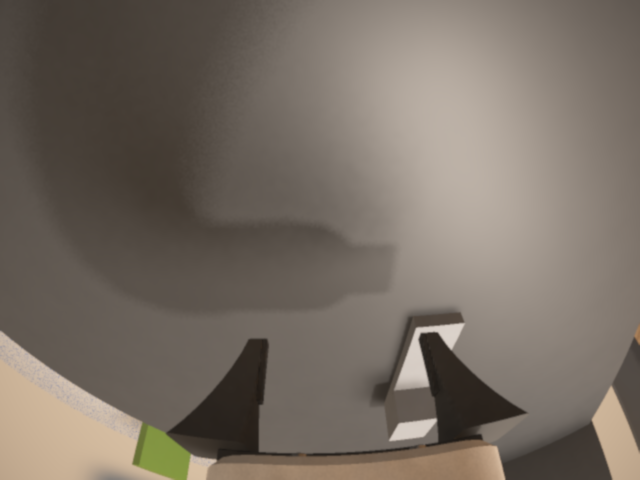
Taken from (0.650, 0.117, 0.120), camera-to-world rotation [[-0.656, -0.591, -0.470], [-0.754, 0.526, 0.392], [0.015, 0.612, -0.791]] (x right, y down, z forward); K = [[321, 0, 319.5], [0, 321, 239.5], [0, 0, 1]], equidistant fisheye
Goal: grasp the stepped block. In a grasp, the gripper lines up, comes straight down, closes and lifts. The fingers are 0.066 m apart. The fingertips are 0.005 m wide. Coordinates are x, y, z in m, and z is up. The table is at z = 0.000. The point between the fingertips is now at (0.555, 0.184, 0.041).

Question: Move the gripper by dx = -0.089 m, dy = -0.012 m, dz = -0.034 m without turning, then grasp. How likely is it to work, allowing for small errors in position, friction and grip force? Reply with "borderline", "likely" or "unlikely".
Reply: borderline
